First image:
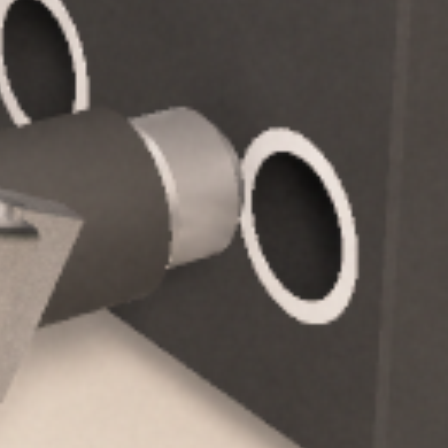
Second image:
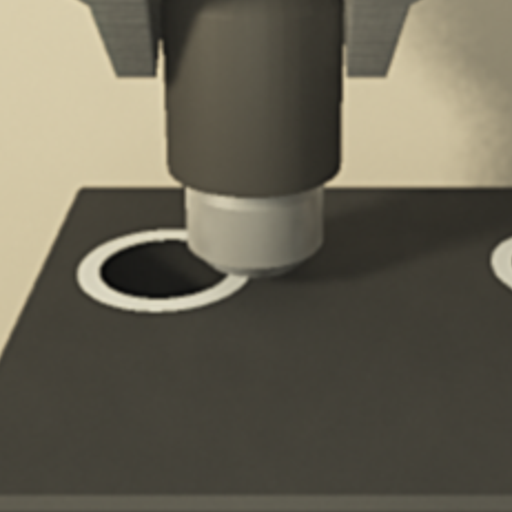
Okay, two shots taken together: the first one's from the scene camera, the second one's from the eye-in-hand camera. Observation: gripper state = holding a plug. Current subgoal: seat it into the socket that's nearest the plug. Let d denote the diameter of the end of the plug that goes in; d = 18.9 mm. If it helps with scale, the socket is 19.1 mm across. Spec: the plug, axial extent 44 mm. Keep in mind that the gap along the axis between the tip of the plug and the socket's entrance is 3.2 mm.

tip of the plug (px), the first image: [214, 175]
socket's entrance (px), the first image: [296, 226]
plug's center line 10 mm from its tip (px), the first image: [144, 194]
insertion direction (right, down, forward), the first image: [0.69, -0.18, 0.70]
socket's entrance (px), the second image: [165, 267]
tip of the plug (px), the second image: [255, 255]
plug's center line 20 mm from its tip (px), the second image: [254, 122]
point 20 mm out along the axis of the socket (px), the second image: [160, 138]
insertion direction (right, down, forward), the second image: [0.00, 0.95, 0.33]
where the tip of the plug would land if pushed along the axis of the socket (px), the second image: [255, 275]
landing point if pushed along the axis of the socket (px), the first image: [236, 170]
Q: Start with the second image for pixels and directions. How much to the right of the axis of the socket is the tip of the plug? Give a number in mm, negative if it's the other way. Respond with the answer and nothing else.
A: 12.8
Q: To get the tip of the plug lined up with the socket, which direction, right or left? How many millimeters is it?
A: 12.8 mm left
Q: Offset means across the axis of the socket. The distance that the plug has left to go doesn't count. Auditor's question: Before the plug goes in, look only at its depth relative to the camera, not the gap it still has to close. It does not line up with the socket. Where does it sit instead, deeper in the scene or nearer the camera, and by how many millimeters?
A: Nearer the camera, 3.6 mm
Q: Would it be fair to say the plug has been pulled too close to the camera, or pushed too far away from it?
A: pulled
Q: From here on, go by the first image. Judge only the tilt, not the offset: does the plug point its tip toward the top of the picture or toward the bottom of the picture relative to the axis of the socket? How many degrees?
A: 0°
